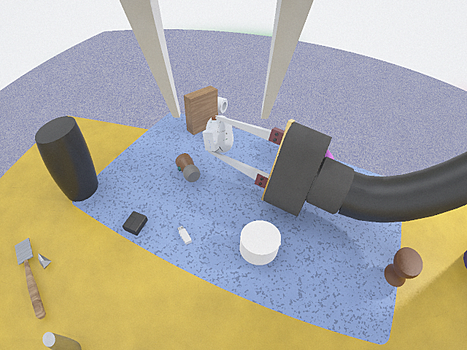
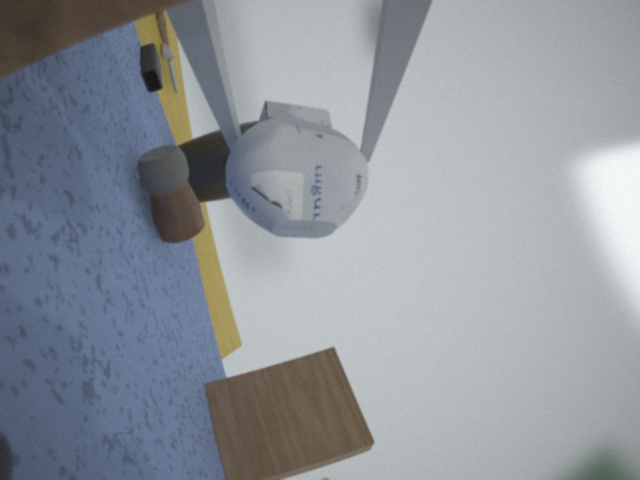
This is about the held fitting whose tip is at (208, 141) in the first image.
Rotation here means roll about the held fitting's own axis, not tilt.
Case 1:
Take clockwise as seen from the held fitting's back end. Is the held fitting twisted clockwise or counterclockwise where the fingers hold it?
Clockwise
